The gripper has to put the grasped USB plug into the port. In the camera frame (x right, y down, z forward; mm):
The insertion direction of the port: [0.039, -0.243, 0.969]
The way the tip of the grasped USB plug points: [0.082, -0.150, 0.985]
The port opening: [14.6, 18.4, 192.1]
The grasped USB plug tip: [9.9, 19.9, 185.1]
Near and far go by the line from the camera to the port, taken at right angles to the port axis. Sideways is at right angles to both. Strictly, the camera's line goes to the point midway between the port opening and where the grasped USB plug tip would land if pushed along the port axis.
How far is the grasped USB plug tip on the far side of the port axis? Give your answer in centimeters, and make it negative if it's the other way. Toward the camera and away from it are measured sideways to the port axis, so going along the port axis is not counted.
-0.1
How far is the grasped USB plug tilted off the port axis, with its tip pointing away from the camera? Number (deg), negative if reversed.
+6
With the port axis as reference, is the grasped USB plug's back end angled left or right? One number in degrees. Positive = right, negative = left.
-2
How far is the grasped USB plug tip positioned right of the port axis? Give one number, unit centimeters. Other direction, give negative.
-0.4
